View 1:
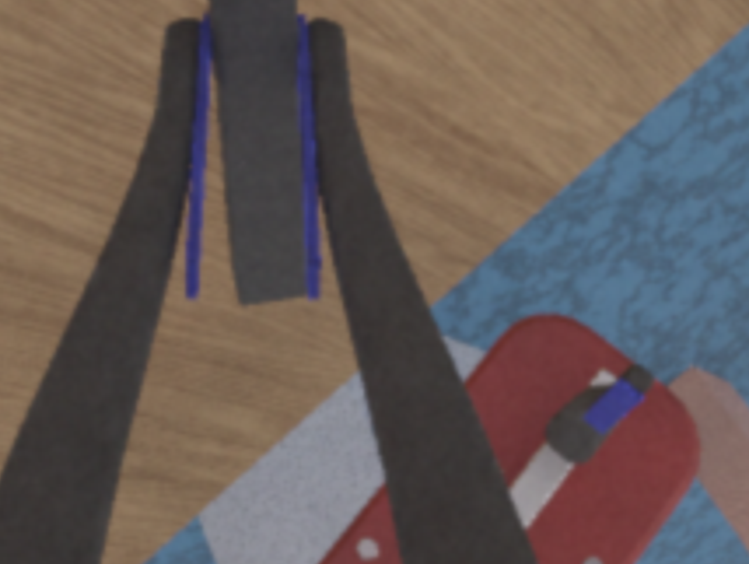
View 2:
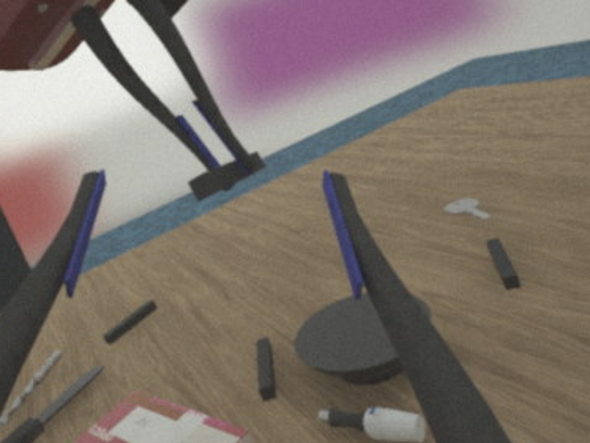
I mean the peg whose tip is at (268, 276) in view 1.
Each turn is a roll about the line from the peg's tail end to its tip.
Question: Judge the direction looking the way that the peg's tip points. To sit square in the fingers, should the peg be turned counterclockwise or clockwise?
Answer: Clockwise
